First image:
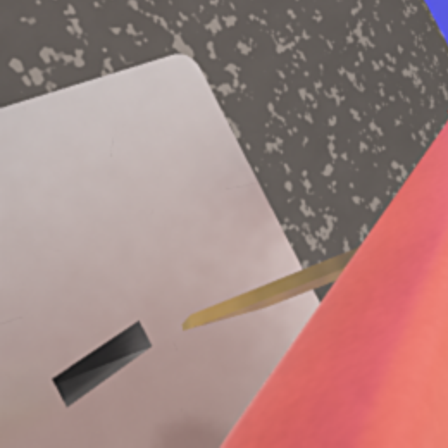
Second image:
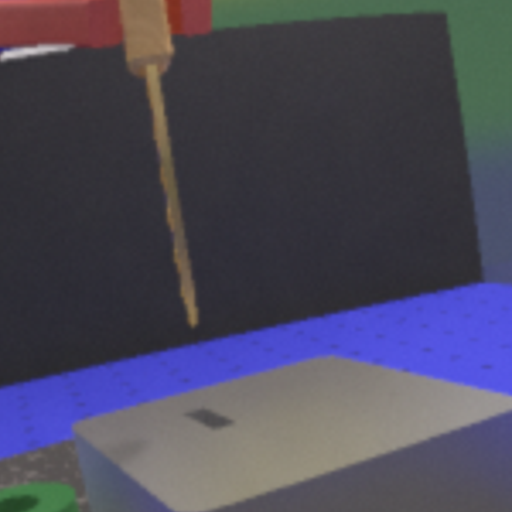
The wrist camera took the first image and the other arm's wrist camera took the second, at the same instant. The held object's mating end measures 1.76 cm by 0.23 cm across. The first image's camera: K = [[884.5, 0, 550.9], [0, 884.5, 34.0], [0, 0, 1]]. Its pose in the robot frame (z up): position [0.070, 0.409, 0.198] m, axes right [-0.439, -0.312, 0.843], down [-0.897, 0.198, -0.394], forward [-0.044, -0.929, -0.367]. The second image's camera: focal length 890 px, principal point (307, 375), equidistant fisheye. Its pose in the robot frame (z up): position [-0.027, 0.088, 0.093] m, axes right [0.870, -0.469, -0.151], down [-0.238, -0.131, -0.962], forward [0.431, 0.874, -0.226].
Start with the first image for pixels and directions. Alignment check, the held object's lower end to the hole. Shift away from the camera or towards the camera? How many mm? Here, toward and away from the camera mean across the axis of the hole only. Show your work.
The first image: leading end at (199, 323), hole at (105, 361)
The second image: leading end at (193, 322), hole at (208, 418)
Let g be the gap along the axis, d the offset away from the first image's camera, and s the offset downward in the first image
s ≈ -0.2 mm
In the first image it looks 16.2 mm out along the axis: 0.61 g + 0.79 d = 16.2
In the second image it looks 23.1 mm out along the axis: 0.97 g - 0.25 d - 0.03 s = 23.1
Solving: g = 24.3 mm, d = 1.8 mm
So: Towards, 1.8 mm
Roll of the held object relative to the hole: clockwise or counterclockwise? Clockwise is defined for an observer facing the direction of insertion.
Clockwise
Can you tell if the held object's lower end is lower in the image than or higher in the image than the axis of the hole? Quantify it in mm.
Higher, 0.2 mm
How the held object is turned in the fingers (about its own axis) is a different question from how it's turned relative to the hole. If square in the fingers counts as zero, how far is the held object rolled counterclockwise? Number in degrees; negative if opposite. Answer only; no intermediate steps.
-27
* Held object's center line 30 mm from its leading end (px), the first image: (320, 275)
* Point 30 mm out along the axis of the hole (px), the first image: (213, 318)
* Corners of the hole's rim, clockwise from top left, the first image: (51, 378), (139, 320), (152, 346), (66, 407)
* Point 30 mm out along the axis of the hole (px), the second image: (187, 299)
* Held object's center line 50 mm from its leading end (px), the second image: (158, 115)
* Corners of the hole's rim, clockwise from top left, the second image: (182, 413), (204, 408), (237, 422), (213, 429)
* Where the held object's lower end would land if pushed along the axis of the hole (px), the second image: (210, 419)
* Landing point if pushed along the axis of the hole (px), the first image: (112, 357)
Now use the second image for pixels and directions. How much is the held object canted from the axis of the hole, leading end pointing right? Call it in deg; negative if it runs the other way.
0
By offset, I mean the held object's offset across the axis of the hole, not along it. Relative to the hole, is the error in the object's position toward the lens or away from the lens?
Toward the lens
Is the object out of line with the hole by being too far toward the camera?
Yes
